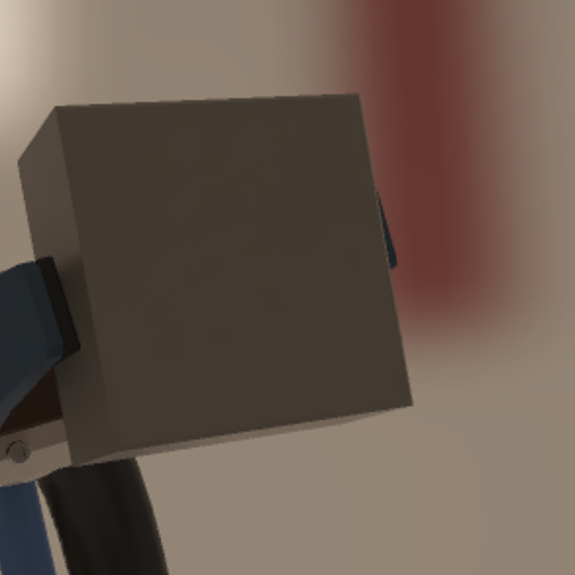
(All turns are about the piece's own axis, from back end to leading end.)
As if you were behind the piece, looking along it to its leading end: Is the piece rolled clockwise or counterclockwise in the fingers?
counterclockwise
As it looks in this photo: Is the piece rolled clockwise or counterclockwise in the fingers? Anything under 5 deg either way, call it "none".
clockwise
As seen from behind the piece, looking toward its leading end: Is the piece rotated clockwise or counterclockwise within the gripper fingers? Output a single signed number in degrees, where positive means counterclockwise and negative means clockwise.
8
